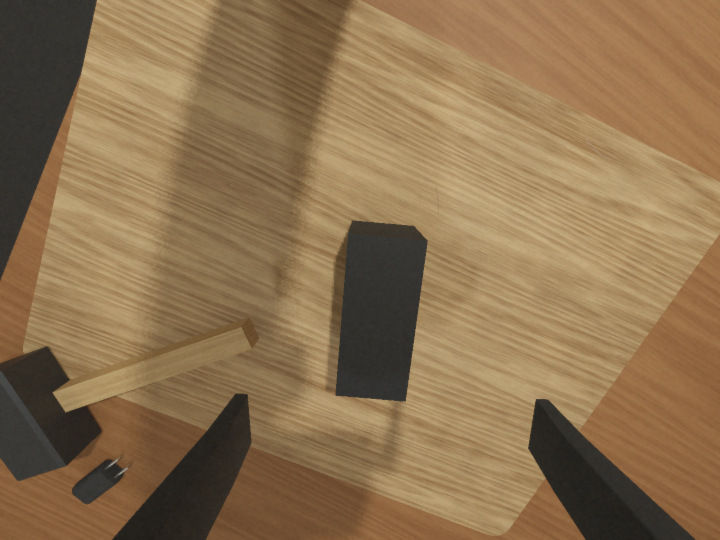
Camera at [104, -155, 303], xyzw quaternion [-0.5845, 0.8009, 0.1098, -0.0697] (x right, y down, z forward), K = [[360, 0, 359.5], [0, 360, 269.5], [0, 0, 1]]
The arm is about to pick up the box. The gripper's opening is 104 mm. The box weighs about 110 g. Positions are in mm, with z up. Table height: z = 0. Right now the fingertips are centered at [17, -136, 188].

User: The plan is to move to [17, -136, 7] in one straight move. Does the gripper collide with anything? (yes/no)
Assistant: no

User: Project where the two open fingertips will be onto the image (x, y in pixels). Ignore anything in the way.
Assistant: [315, 280] and [437, 281]

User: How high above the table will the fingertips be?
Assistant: 7 mm
